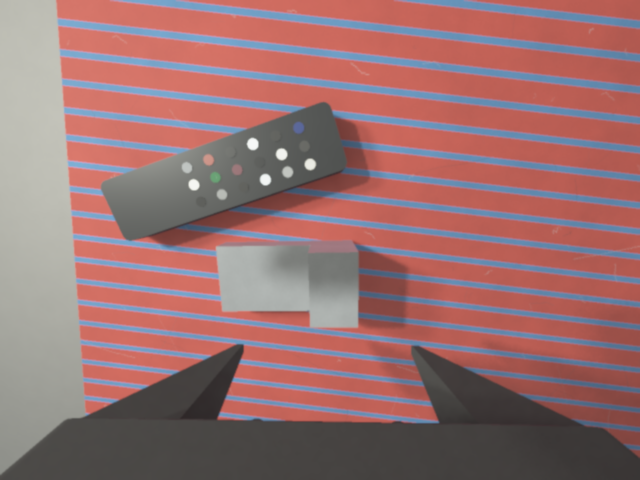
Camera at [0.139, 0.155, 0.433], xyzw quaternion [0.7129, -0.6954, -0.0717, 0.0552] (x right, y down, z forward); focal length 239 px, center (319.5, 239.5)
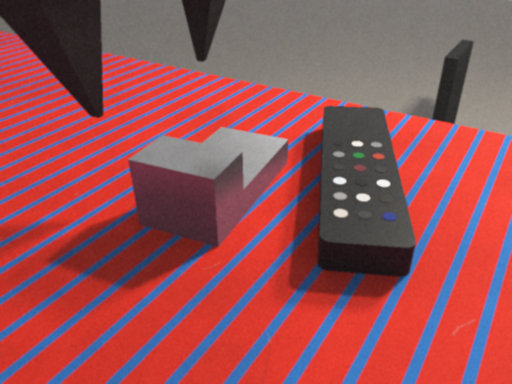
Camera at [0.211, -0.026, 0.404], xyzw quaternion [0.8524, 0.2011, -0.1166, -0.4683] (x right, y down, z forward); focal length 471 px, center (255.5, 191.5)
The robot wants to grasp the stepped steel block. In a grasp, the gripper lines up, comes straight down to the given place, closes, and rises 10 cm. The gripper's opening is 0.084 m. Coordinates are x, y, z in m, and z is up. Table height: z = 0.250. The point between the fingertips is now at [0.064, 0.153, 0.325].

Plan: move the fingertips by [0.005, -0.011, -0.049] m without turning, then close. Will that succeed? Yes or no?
Yes

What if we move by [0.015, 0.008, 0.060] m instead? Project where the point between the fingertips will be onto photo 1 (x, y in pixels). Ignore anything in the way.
[297, 442]

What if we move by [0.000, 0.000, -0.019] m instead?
[326, 327]

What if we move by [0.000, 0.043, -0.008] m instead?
[246, 336]

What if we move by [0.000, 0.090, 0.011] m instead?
[132, 355]
